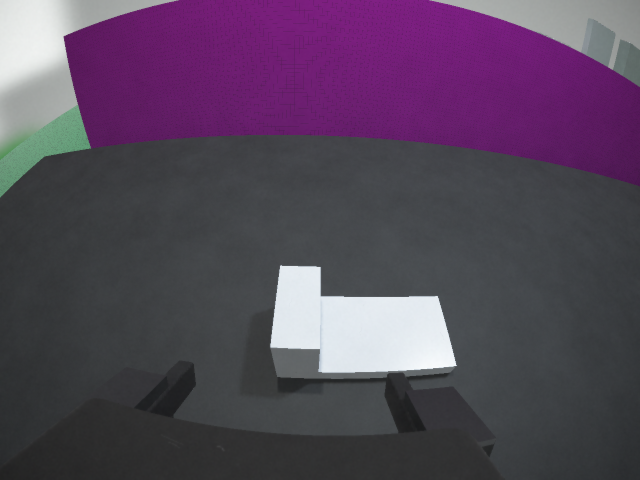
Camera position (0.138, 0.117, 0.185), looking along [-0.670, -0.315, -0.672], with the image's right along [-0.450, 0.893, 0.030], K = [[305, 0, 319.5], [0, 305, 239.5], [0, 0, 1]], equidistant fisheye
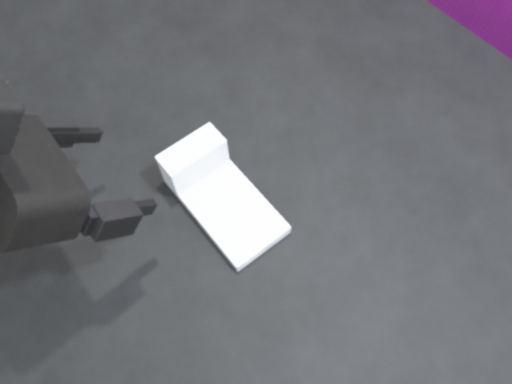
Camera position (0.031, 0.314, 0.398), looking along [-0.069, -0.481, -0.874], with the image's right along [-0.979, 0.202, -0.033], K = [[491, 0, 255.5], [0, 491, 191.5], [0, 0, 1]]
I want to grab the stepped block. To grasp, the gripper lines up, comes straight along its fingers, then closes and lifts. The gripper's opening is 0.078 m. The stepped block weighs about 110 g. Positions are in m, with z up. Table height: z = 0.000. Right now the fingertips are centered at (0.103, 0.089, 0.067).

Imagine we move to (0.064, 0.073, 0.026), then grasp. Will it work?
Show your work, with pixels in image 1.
Open fingertips: (236, 339) and (367, 345)
Their height above the table: 0.026 m
Way in: clear.
The fingers overlap it by 0.019 m from their tips.
Width at the pads: 0.025 m
Once gripped, the pads press on it head-on.
Weight: about 110 g
Center of mass: (341, 329)
The pads can hold that.
Answer: Yes
